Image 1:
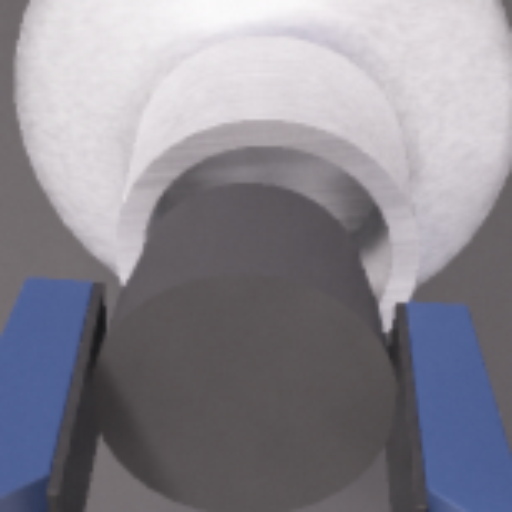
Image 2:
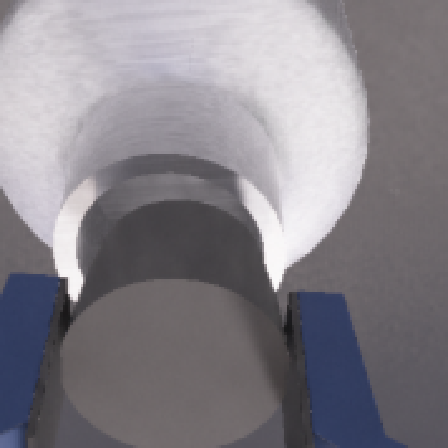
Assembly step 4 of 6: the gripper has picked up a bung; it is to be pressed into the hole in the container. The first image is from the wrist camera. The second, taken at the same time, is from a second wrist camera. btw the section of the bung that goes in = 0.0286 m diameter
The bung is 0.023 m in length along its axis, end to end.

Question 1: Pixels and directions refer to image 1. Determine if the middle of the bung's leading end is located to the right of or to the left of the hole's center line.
left
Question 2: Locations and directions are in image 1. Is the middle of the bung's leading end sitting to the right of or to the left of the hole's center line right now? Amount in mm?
left, 1.8 mm
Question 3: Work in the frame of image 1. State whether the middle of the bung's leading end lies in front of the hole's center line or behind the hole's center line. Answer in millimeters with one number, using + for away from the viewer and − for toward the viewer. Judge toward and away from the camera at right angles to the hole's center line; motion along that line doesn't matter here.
0.4
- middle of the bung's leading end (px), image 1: (253, 281)
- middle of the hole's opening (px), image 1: (269, 258)
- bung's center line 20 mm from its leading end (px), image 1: (247, 385)
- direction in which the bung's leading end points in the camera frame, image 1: [-0.09, -0.60, 0.79]
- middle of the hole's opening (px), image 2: (171, 256)
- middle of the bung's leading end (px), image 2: (181, 272)
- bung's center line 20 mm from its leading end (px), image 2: (177, 357)
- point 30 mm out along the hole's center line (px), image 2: (162, 385)
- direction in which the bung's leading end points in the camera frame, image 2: [-0.08, -0.65, 0.76]
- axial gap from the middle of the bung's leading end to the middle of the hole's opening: 4.6 mm
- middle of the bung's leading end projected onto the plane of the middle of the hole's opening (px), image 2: (182, 255)
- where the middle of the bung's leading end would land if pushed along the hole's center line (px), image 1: (254, 260)
